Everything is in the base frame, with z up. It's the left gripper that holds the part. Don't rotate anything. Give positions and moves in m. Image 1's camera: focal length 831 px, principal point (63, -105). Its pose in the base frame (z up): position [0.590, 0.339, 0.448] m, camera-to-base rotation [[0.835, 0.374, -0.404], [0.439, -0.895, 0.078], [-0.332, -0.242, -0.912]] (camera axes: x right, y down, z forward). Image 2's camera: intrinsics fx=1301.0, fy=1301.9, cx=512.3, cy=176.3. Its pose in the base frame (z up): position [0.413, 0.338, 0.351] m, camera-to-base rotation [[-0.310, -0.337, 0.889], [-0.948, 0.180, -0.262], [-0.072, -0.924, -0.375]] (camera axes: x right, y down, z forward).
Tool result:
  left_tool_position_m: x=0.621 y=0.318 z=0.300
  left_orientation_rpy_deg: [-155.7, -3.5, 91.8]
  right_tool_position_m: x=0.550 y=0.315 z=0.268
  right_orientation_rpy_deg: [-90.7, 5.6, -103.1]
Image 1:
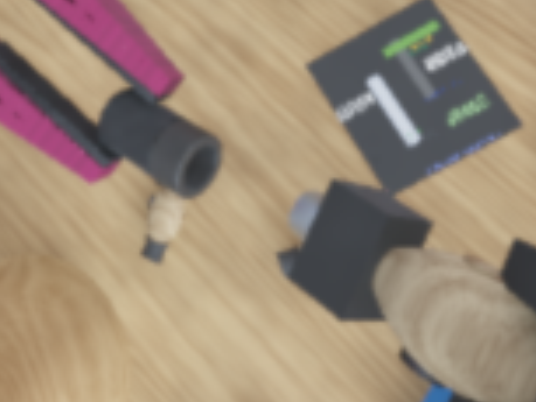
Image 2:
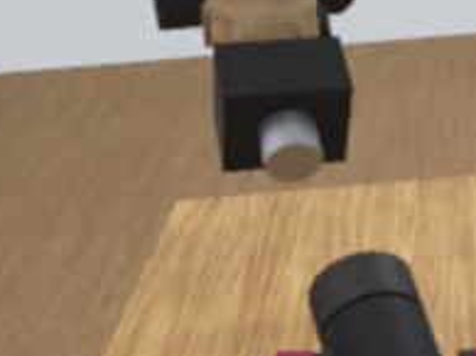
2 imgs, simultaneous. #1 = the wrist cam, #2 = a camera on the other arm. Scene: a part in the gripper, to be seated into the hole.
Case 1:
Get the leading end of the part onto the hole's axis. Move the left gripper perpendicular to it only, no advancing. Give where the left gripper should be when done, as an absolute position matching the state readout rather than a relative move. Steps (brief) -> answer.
Now at x=0.621 y=0.318 z=0.300
Move by x=0.001 y=-0.004 z=-0.002
x: 0.621 + 0.001 = 0.622
y: 0.318 - 0.004 = 0.314
z: 0.300 - 0.002 = 0.298
So: x=0.622 y=0.314 z=0.298
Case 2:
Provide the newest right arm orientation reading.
[-90.7, 5.6, -103.1]
